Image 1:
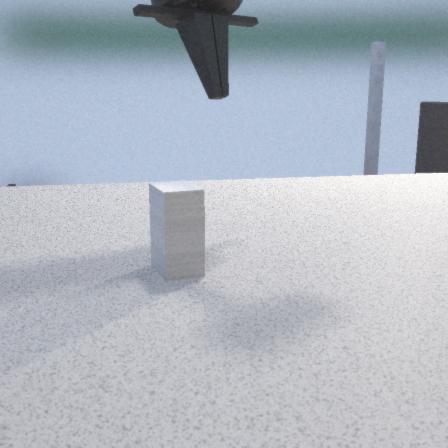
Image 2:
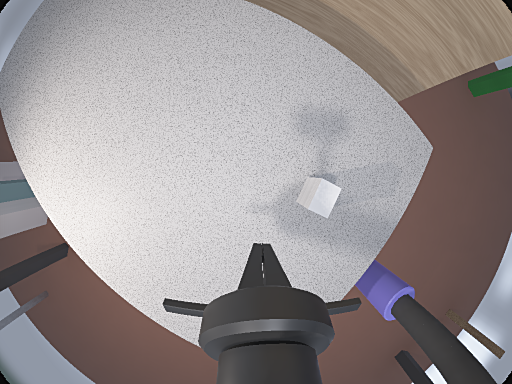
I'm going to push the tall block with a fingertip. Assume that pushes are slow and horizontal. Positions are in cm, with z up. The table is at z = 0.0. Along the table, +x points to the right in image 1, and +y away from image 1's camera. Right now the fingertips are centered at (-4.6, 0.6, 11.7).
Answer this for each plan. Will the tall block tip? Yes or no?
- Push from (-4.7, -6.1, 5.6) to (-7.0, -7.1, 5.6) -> Yes
